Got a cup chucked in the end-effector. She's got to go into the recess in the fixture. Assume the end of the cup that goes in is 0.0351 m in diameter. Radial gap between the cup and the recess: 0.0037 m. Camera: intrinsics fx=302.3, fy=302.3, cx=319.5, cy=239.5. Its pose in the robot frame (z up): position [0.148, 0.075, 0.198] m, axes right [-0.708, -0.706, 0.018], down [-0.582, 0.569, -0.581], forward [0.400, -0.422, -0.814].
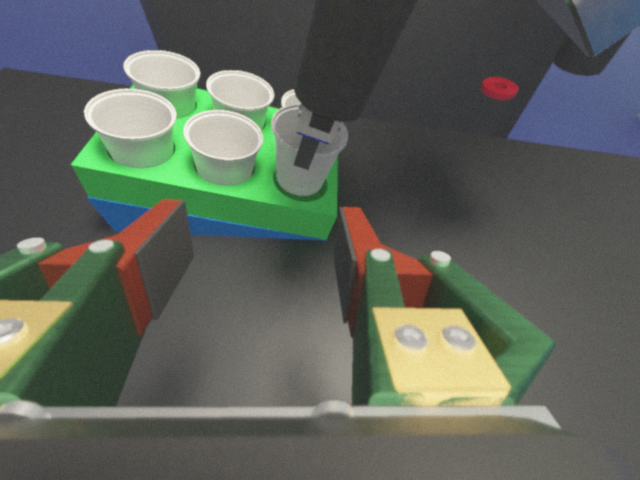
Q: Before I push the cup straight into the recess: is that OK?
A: Yes. It's lined up and straight, so push it straight in.

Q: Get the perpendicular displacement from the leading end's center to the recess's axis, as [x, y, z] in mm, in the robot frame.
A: [-1.1, -0.5, -0.3]

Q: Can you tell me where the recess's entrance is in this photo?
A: (300, 180)

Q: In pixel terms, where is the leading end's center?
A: (299, 178)

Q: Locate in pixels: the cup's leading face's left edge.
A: (277, 172)

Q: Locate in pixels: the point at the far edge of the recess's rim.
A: (305, 162)

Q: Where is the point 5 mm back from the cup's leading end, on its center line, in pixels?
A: (300, 173)

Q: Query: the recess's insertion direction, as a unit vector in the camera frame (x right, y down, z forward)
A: [-0.24, 0.56, 0.79]

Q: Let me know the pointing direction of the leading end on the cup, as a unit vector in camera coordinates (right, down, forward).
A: [-0.21, 0.54, 0.81]

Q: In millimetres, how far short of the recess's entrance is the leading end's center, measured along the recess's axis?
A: 1.9 mm

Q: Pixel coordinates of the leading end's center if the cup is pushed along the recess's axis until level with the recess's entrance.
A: (299, 179)

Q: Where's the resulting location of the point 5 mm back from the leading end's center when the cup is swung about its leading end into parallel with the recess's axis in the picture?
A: (301, 173)
